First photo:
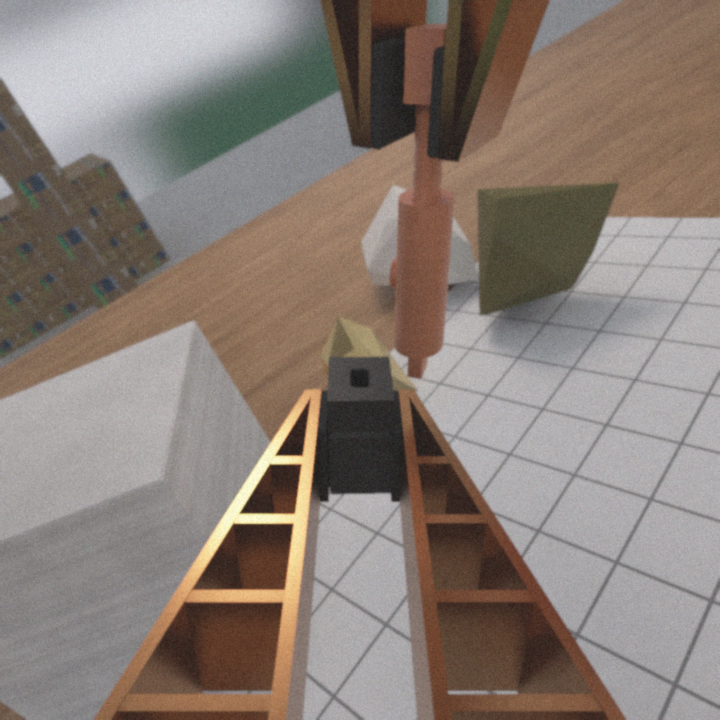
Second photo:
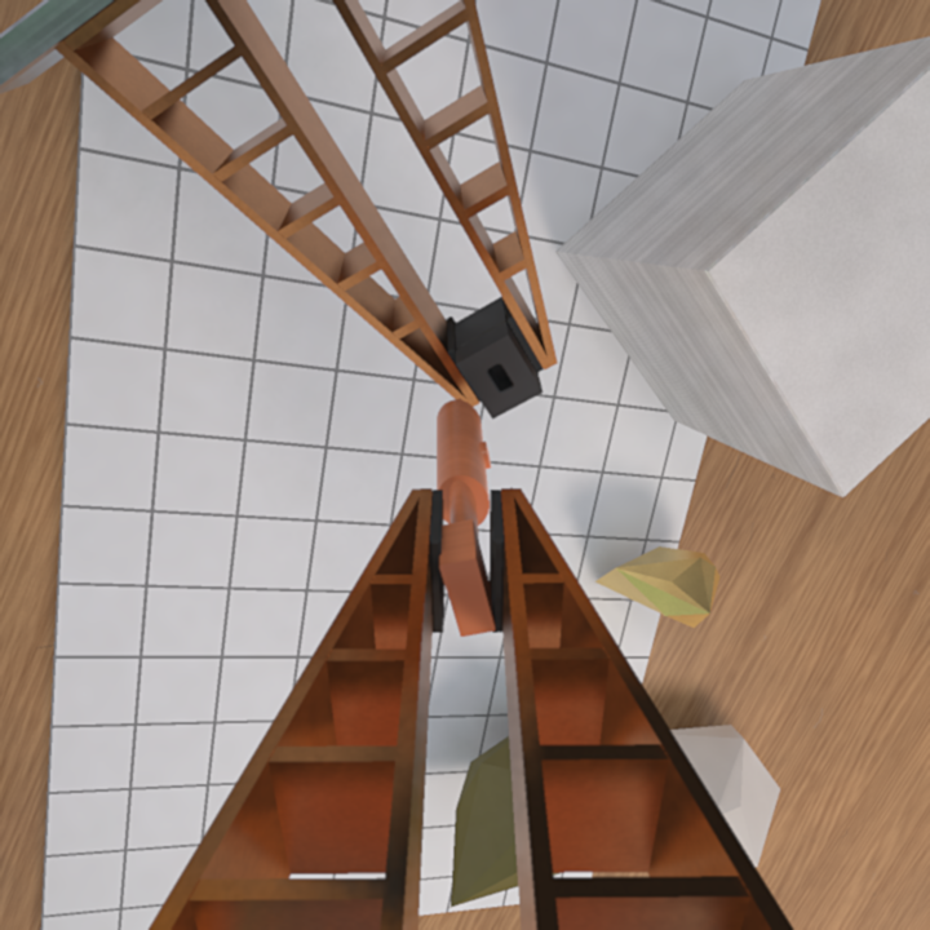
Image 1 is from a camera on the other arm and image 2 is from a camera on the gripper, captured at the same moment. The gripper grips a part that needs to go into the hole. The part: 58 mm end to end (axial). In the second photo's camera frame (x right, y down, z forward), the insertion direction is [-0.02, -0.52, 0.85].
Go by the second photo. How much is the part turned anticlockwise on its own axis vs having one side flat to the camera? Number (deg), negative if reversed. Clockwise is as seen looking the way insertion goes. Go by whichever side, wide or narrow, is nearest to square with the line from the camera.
9.8
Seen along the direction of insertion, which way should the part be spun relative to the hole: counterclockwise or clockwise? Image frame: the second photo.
It should be spun counterclockwise.
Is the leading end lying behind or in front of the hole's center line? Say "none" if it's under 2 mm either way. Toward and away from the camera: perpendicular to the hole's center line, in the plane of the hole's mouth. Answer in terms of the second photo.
Behind
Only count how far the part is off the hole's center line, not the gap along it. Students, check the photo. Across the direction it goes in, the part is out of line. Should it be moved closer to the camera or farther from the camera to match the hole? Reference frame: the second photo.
Closer
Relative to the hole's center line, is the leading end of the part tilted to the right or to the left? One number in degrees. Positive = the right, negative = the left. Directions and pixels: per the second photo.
-0.8
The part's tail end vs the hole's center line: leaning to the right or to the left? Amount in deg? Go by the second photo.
Right, 0.8°
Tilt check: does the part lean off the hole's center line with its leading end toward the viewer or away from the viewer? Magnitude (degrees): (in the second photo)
Toward, 1.1°
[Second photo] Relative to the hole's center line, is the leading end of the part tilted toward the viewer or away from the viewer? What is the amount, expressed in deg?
Toward, 1.1°
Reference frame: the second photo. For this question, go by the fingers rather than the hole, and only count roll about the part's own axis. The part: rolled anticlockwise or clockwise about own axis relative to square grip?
Anticlockwise
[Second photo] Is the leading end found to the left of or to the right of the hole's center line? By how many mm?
Left, 9.0 mm
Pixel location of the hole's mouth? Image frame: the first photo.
[360, 377]
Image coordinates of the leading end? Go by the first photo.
[417, 370]
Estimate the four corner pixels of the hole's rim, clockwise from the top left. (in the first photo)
[351, 369], [367, 369], [368, 386], [351, 386]
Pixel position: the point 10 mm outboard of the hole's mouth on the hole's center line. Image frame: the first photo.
[360, 331]
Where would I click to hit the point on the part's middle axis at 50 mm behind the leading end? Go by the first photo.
[432, 84]
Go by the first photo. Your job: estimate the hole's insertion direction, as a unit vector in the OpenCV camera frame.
[0.00, 0.85, 0.53]
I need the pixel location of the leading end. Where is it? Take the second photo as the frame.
[458, 410]
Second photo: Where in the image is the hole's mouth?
[500, 378]
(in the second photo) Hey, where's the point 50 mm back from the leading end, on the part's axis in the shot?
[466, 565]
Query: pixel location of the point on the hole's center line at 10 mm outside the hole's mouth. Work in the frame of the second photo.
[502, 400]
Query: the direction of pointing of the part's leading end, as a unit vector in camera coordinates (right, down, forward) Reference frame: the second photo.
[-0.03, -0.53, 0.84]
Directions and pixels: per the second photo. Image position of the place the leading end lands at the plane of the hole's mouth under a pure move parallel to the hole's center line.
[458, 410]
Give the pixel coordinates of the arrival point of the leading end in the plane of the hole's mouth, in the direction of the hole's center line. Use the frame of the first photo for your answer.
[417, 371]
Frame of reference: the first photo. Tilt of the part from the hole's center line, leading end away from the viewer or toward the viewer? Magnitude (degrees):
Toward, 1.3°
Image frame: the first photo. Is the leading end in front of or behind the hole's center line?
Behind
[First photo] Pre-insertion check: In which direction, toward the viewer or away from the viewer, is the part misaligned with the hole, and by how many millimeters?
Away from the viewer, 2.6 mm
